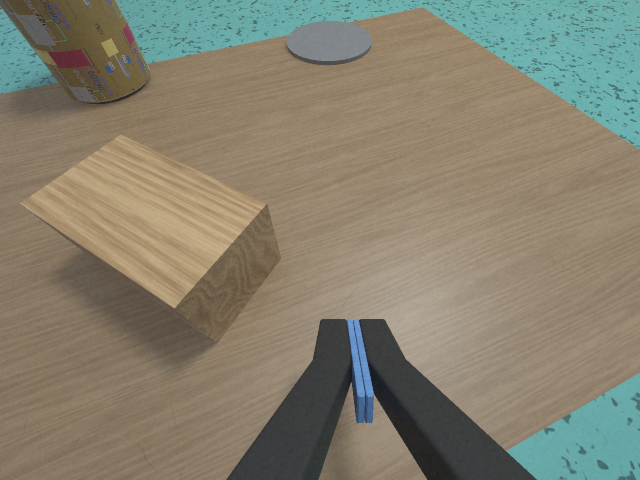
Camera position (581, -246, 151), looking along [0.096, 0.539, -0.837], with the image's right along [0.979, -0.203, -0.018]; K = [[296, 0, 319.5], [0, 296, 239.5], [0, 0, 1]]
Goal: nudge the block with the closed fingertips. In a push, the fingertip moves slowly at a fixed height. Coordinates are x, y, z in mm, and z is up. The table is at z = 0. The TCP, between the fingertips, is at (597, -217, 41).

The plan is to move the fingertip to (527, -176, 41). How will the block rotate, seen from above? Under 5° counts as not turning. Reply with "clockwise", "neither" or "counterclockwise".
clockwise

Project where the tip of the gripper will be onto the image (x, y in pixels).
(166, 270)

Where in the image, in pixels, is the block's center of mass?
(166, 234)
